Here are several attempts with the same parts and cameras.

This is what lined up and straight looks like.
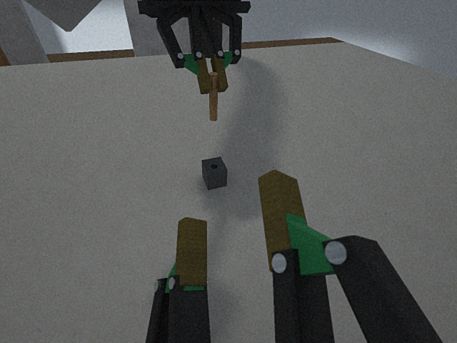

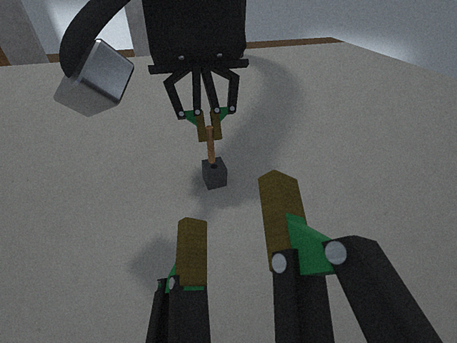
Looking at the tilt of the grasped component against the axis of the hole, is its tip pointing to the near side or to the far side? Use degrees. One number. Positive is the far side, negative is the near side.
-0.4
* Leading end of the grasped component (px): (211, 161)
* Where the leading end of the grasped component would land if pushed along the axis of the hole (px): (211, 168)

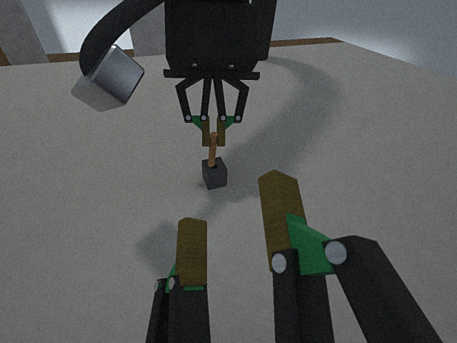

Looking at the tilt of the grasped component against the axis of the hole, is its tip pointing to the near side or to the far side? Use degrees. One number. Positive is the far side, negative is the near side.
2.8
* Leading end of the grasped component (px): (211, 164)
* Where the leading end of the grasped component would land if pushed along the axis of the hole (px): (211, 166)

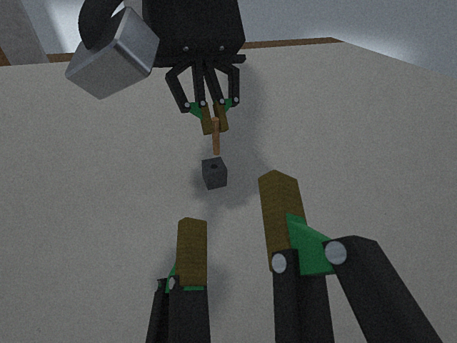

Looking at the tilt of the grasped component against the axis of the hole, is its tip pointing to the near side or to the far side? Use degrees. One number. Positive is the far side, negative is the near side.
2.2
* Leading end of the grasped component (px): (216, 153)
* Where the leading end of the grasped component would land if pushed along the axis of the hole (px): (216, 166)
